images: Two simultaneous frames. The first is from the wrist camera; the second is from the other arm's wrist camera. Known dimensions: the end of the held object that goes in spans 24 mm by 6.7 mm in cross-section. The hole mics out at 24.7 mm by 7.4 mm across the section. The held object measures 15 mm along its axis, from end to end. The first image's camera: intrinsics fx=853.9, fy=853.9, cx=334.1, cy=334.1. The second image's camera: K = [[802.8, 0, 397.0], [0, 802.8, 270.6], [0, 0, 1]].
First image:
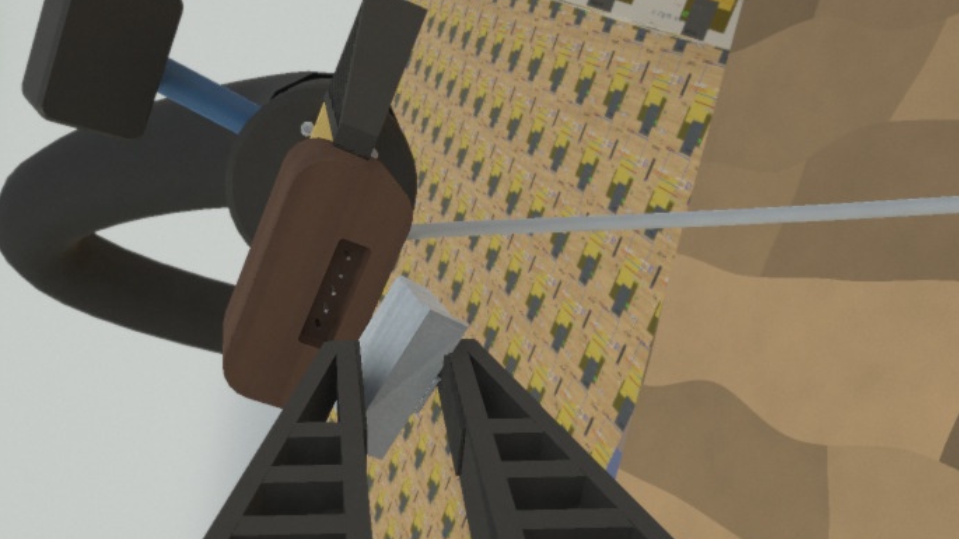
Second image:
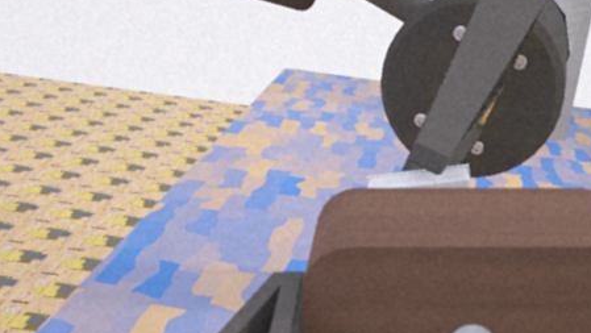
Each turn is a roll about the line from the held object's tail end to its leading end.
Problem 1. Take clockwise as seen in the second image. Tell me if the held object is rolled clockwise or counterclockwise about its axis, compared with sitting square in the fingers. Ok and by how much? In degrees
31° counterclockwise
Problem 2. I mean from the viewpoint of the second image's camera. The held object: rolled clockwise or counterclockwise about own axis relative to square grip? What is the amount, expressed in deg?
31° counterclockwise
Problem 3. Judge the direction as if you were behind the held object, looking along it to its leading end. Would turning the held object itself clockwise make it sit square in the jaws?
No
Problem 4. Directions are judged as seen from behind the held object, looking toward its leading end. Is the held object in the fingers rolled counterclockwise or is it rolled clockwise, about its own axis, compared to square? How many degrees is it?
31° clockwise
